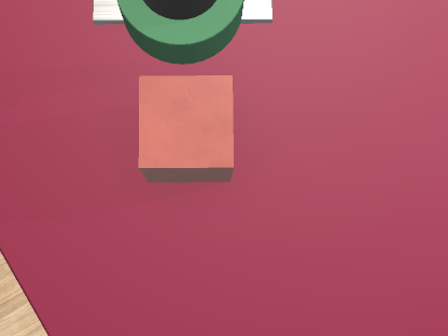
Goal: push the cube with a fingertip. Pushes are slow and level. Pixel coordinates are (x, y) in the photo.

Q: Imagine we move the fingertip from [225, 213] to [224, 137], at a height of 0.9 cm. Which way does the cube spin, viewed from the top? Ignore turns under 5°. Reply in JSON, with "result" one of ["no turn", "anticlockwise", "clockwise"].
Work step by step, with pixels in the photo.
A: In the photo, it goes mostly up.
The center of mass is at [187, 132]. Projected to the push's height, it's at [188, 139].
The push's line passes right of the center of mass.
Pushing up, right of the center of mass, turns it counterclockwise.
Answer: {"result": "anticlockwise"}
